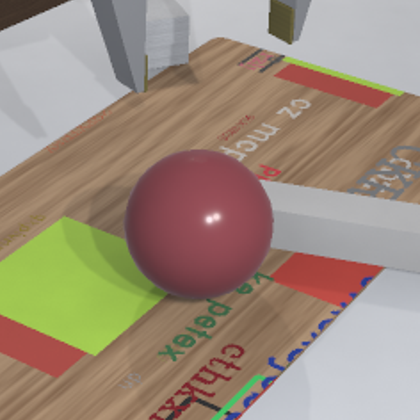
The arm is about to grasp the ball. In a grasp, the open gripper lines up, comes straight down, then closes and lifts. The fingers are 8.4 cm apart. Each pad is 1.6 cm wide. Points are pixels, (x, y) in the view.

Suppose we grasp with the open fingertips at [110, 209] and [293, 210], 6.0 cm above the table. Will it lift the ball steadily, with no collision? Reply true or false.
false
